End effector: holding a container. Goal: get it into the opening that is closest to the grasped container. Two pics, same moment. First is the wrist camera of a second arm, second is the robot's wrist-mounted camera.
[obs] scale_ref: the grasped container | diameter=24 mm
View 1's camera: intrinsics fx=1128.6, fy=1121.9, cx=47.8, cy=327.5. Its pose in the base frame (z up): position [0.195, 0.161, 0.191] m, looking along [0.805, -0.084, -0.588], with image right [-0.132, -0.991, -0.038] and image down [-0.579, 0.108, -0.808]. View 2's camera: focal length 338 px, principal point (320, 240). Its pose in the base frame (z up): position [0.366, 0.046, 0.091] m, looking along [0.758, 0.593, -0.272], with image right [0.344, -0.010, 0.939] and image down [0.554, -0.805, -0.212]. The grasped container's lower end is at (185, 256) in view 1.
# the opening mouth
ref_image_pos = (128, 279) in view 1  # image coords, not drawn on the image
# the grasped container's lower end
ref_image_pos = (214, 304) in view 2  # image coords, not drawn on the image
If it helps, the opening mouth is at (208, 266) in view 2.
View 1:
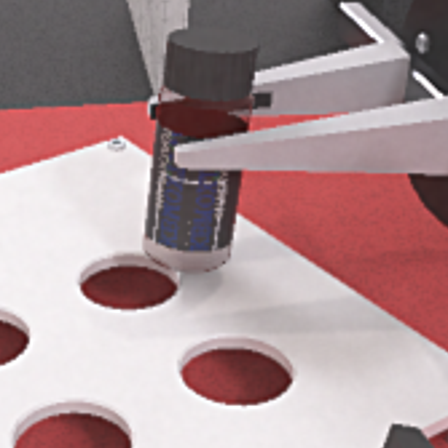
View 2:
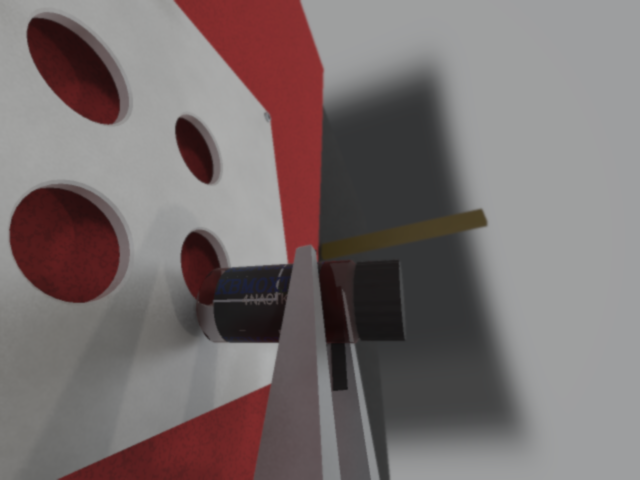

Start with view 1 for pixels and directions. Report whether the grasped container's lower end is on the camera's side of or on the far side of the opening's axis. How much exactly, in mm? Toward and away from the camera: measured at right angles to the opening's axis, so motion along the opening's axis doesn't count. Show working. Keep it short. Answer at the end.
View 1: leading end at (185, 256), opening at (128, 279)
View 2: leading end at (214, 304), opening at (208, 266)
Let g be the gap along the axis, d the offset away from view 1's camera, and s the offset to the right in view 1
s ≈ 15.5 mm
In view 1 it looks 6.4 mm out along the axis: 0.83 g + 0.55 d - 0.02 s = 6.4
In view 2 it looks 12.7 mm across the axis (down is positive): 0.77 d + 0.64 s = 12.7
Solving: g = 5.7 mm, d = 3.6 mm
Answer: Far side, 3.6 mm

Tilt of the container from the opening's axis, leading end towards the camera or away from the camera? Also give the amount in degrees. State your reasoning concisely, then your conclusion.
If it were straight, the container would be seen about 58° from end-on
It's seen about 64° from end-on
Its back end leans 64 - 58 = 6° away from the camera, so its leading end points towards the camera
Answer: Towards, 6°
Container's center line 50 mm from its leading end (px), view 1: (208, 80)
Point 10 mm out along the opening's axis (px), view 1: (128, 249)
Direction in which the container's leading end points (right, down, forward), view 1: [-0.05, 0.86, 0.50]
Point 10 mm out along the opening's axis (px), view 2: (232, 261)
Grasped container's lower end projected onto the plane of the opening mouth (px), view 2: (200, 307)
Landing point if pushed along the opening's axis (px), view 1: (185, 273)
